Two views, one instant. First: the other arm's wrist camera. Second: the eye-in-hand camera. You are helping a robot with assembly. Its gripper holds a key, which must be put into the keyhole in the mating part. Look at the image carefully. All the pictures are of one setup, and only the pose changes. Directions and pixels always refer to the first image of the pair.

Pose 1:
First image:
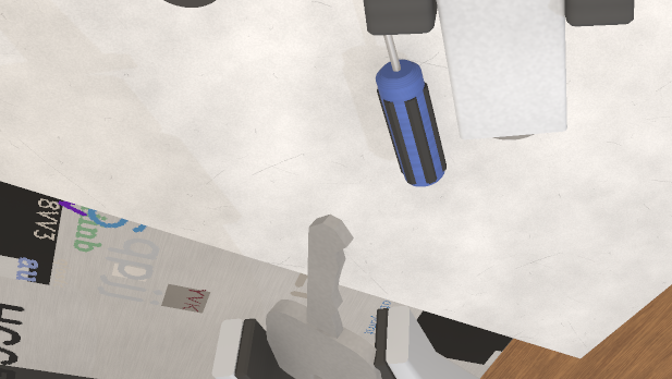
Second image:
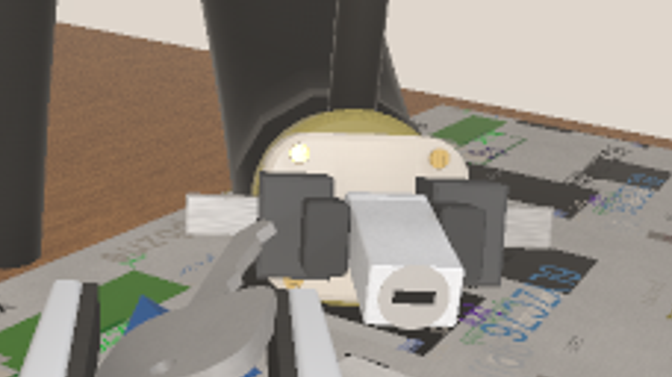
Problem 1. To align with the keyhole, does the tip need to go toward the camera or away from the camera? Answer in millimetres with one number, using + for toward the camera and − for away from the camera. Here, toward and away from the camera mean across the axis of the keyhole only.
-9
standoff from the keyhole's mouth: 6 mm

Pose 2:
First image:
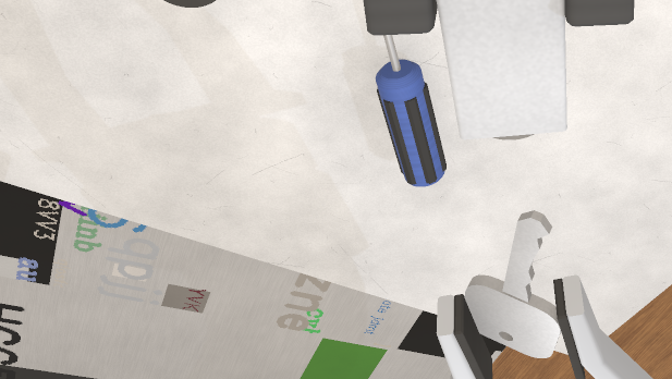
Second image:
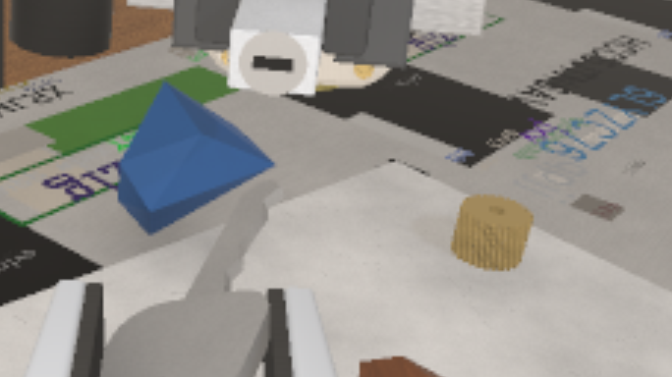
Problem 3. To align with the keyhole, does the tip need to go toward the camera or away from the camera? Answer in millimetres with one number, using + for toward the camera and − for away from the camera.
6
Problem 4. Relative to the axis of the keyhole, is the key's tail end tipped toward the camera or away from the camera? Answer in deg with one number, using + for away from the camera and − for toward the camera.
3.6
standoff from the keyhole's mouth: 36 mm

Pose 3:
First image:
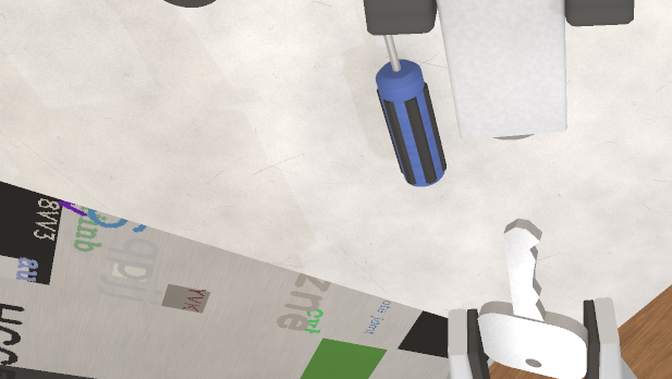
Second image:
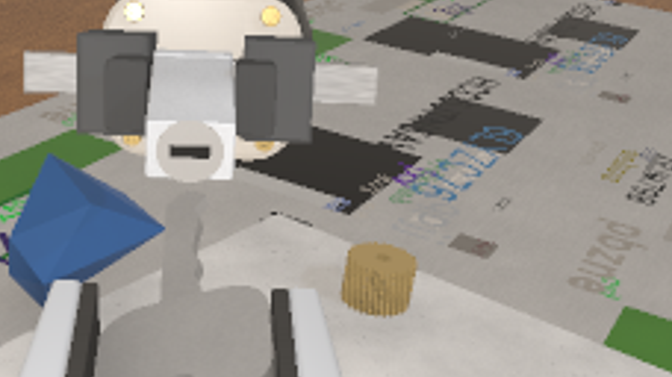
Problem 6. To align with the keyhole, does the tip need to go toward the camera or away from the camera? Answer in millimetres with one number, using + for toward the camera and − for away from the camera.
-4
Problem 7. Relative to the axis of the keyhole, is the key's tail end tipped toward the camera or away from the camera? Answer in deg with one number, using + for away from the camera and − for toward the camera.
0.4
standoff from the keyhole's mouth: 26 mm

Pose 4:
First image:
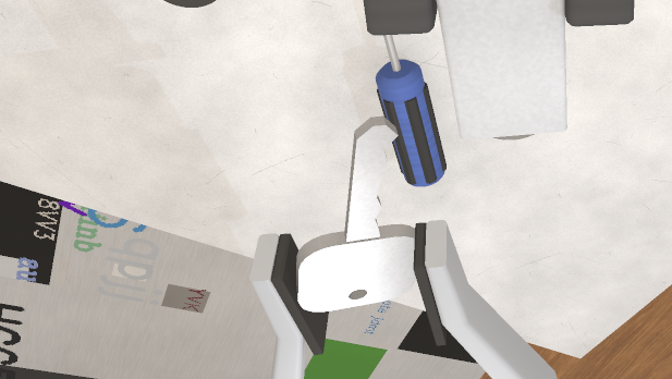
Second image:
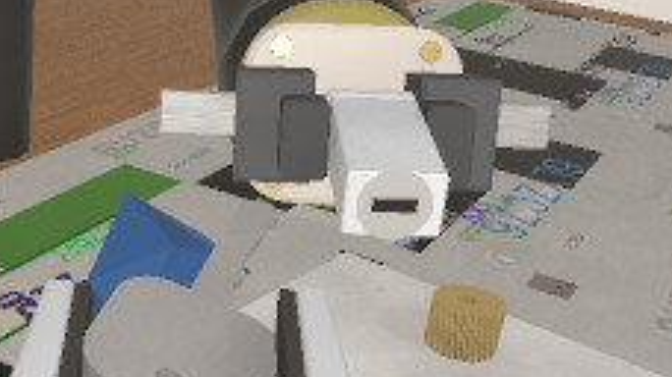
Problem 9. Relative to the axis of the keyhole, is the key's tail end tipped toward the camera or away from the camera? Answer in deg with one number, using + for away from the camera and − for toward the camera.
3.4
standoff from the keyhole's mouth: 1 mm

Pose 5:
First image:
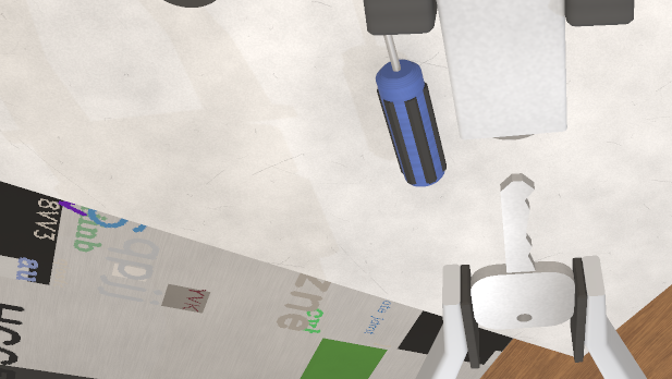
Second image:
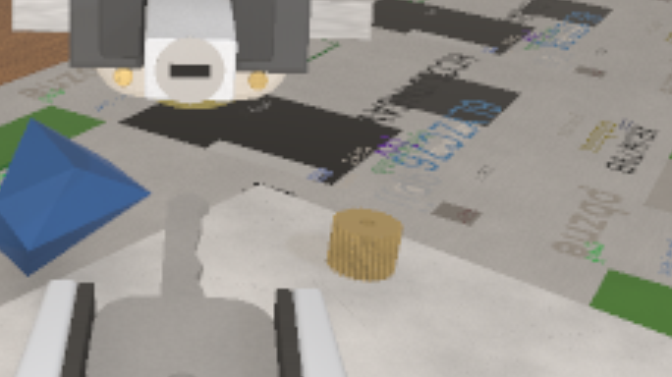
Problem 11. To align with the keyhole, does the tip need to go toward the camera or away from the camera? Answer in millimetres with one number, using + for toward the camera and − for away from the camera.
11
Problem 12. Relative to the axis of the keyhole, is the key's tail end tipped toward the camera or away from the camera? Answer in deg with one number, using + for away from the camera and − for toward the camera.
-0.1
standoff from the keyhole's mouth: 30 mm

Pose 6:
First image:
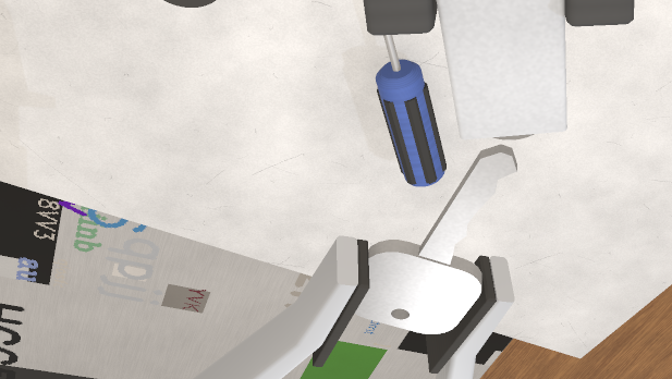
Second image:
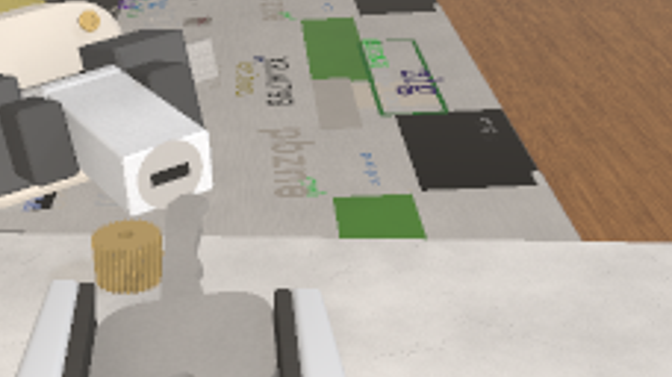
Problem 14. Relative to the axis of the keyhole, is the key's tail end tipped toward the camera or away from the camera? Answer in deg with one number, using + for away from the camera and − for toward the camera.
-1.3
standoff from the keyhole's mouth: 9 mm
